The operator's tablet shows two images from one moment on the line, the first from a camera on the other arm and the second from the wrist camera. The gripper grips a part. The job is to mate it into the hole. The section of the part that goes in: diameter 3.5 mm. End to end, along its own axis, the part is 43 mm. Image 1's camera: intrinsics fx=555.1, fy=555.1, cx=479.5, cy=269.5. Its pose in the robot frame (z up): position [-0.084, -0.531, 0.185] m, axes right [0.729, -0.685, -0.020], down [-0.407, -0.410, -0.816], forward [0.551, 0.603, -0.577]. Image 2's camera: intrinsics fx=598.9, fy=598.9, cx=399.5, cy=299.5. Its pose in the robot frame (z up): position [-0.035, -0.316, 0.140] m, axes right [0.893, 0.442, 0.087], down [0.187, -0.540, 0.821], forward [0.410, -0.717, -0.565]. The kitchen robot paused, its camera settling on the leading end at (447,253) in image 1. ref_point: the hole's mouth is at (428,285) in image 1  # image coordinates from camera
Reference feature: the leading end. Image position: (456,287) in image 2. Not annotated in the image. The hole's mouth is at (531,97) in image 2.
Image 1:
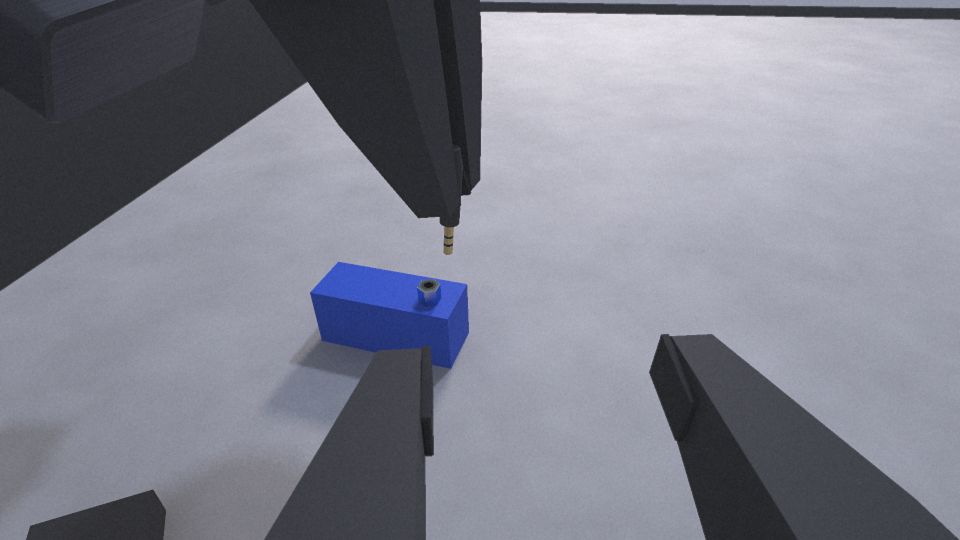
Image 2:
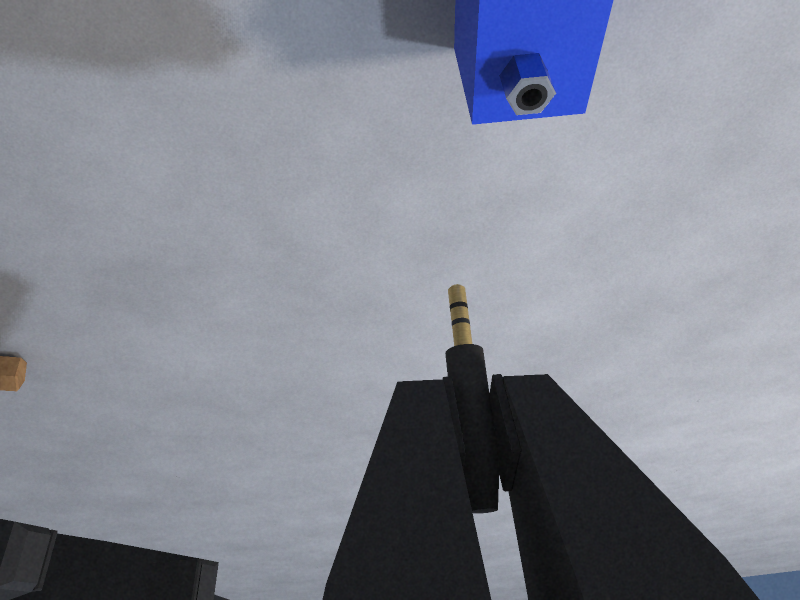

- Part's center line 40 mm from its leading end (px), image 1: (452,155)
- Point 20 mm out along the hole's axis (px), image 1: (425,247)
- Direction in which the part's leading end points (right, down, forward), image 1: [-0.08, 0.78, 0.62]
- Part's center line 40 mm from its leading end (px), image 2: (481,493)
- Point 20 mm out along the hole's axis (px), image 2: (554,164)
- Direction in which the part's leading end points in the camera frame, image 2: [-0.06, -0.88, 0.47]
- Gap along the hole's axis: 32.8 mm
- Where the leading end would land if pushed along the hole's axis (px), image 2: (436,172)
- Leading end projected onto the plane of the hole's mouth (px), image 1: (452,320)
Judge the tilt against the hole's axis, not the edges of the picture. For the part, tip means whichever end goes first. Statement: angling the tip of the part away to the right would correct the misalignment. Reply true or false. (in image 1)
true
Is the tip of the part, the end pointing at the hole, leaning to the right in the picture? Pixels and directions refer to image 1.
No
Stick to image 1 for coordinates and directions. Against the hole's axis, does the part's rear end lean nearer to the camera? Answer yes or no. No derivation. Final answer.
Yes
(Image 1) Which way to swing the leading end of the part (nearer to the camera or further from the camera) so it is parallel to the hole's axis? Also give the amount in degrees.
Nearer, 4.0°
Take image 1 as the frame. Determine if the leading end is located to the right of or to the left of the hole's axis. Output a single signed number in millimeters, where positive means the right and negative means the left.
8.7
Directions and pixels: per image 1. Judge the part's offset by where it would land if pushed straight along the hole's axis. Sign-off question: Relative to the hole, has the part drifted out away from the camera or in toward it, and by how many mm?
In toward the camera, 25.4 mm
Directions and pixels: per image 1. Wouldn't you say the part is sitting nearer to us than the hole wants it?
Yes
